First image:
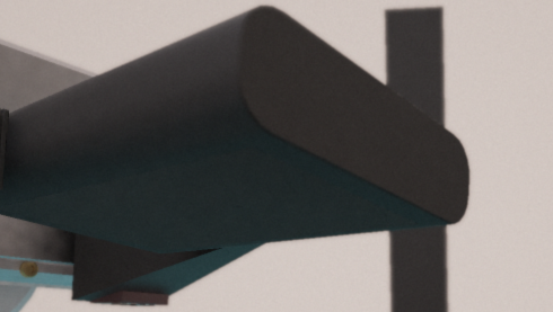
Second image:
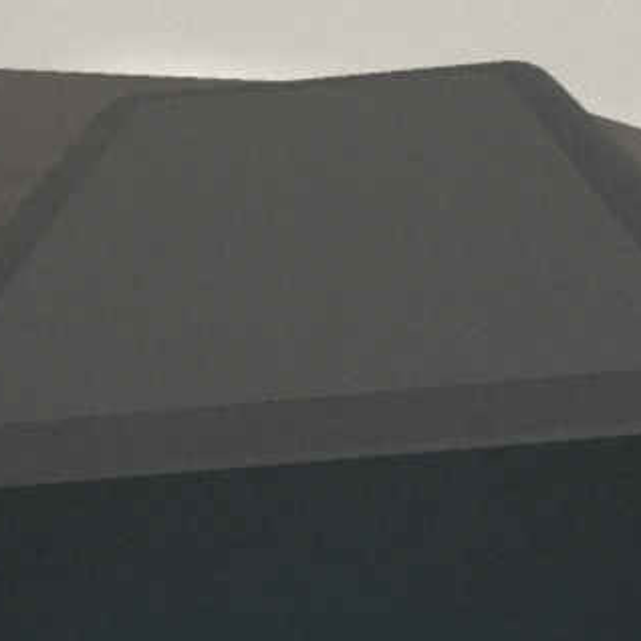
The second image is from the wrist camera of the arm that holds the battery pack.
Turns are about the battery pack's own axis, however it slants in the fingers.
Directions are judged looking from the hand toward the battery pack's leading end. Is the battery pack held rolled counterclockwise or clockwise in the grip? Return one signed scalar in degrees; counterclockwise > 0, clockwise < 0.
5

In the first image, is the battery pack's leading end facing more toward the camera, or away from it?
toward

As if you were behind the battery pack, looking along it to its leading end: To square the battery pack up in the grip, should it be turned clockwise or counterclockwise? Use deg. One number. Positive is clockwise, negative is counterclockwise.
5

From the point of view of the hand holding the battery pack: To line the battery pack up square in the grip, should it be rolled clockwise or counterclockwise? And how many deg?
clockwise, 5°
